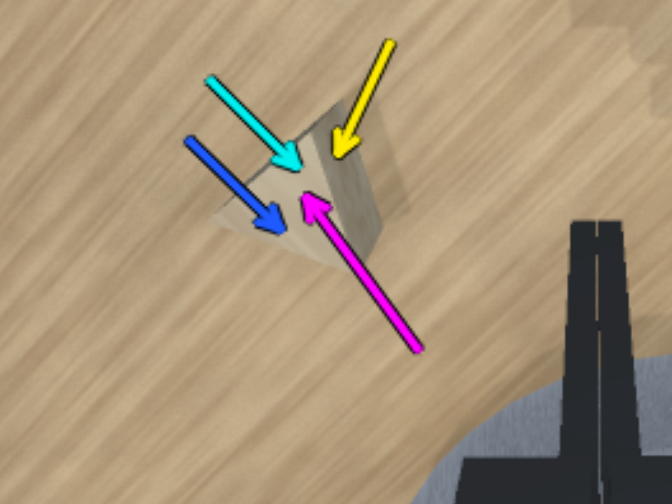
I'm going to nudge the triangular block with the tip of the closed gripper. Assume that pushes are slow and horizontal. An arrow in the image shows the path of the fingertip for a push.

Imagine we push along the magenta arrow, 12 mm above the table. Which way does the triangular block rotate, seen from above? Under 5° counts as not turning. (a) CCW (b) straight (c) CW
a
